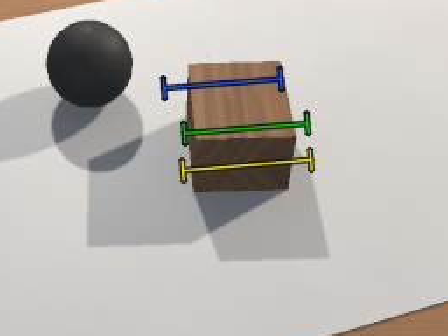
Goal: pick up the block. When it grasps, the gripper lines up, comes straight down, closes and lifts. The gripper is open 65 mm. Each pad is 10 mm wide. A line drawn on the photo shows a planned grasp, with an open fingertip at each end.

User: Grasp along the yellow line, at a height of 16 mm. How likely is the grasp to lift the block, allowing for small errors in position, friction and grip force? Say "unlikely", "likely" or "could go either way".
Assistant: likely
